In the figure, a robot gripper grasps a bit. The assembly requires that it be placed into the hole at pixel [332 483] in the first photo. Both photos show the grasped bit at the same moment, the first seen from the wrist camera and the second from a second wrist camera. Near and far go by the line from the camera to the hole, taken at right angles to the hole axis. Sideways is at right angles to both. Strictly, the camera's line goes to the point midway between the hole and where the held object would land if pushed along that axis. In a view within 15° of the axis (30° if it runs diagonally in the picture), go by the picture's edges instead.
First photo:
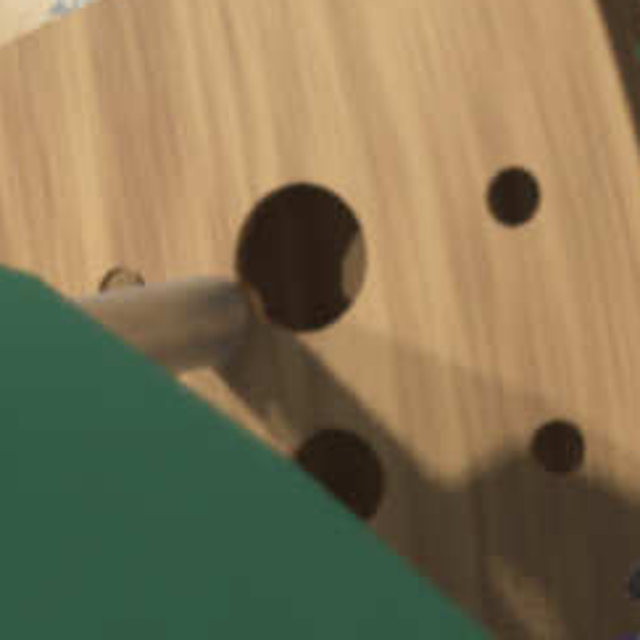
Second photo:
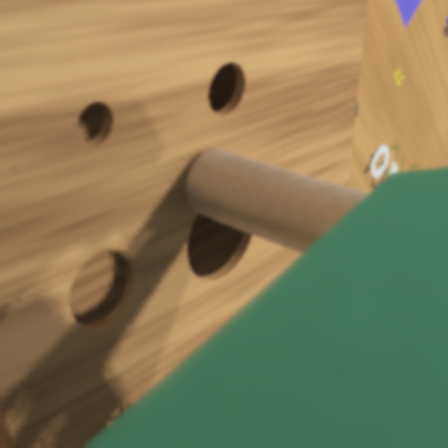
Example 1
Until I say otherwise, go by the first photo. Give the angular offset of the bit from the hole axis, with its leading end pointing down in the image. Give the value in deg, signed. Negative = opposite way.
-2.0

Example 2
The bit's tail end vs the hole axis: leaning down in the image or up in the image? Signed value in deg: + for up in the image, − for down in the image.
-2.0

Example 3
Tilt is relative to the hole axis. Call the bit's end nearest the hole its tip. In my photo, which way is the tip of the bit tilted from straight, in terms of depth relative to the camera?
Toward the camera

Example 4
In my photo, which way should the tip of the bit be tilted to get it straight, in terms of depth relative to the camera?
Away from the camera

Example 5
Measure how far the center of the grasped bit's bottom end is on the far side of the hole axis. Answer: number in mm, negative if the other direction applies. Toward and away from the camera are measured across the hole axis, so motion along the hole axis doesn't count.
8.2

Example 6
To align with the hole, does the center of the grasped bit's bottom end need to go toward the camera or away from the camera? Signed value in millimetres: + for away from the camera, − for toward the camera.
-8.2

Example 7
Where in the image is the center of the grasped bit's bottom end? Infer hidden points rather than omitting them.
(216, 318)

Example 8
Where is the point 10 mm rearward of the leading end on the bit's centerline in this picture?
(156, 331)

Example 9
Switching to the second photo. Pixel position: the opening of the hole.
(104, 292)

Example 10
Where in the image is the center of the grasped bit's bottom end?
(207, 180)

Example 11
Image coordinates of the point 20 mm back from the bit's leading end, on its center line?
(315, 217)

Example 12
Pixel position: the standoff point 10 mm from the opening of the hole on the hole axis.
(156, 326)

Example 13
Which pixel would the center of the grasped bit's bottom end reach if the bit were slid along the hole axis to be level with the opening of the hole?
(204, 179)

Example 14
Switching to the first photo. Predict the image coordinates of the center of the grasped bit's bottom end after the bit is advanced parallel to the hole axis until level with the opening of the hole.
(218, 317)

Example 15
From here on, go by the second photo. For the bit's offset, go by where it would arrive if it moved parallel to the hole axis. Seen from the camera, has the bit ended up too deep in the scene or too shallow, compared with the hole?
Too deep
